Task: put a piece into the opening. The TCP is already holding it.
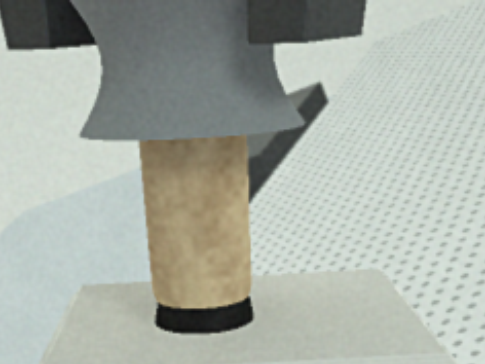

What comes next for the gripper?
It's lined up and straight, so guide it straight in.
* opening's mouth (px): (204, 309)
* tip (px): (202, 286)
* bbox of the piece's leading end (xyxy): [155, 267, 249, 308]
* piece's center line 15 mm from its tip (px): (193, 148)
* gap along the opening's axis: 2.7 mm
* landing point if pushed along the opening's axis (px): (203, 309)
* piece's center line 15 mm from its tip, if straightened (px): (193, 148)
